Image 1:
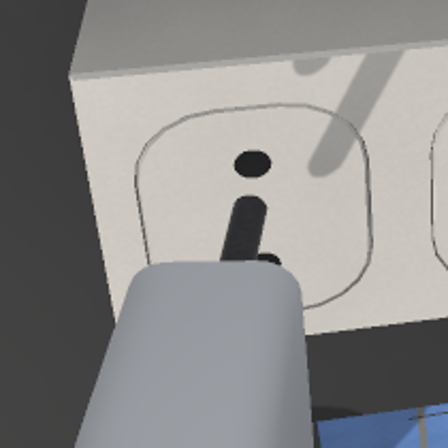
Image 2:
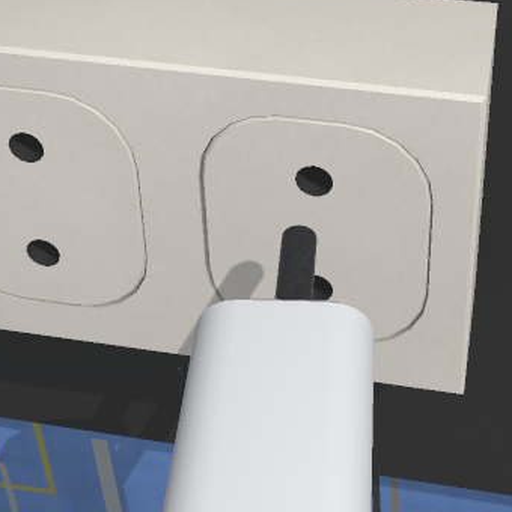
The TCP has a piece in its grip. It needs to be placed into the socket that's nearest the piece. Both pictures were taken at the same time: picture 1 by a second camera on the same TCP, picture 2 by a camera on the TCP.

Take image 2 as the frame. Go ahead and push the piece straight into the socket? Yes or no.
No. Swing the piece's back end 8 degrees to the left, pivoting on its tip. Move the piece 0.9 mm nearer to the camera. Then push it straight in.

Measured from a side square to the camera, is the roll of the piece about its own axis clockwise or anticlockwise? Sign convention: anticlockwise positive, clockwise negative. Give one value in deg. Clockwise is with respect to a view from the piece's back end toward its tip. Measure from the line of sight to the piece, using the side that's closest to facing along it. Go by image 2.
5

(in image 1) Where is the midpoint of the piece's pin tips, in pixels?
(256, 261)

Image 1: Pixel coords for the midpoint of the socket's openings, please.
(258, 216)

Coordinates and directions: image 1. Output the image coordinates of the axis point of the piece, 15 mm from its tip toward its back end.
(236, 356)

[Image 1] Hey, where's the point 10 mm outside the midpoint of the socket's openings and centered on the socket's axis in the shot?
(256, 273)

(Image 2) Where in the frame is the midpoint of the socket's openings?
(314, 236)

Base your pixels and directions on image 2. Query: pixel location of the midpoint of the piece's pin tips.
(301, 288)

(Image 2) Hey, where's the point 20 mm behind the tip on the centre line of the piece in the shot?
(289, 422)

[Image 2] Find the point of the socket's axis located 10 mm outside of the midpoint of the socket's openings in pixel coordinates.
(299, 289)

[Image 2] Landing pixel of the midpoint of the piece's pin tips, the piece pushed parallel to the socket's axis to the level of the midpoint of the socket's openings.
(314, 241)

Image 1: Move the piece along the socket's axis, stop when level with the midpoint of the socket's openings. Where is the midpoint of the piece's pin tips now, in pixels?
(257, 211)
